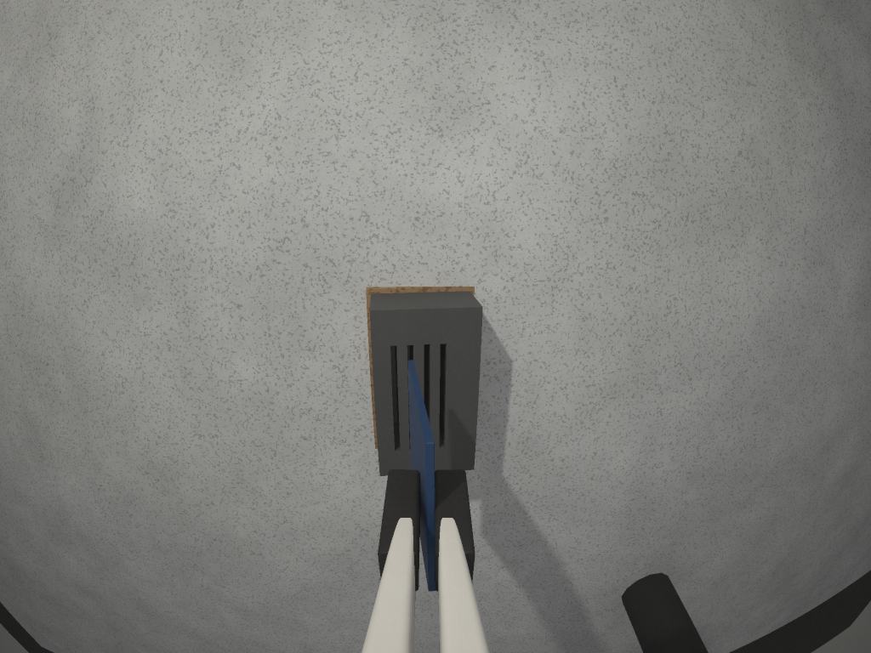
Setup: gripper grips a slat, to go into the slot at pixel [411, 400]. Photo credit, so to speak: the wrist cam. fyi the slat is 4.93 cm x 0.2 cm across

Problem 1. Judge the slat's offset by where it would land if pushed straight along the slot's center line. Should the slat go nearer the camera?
No
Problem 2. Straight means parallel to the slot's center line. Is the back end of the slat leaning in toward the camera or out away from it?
toward
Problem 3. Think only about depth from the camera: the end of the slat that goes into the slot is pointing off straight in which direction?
Away from the camera
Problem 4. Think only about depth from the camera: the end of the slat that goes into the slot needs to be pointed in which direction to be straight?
Toward the camera
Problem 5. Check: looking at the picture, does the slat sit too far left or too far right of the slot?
Too far left
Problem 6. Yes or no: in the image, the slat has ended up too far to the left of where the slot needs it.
Yes
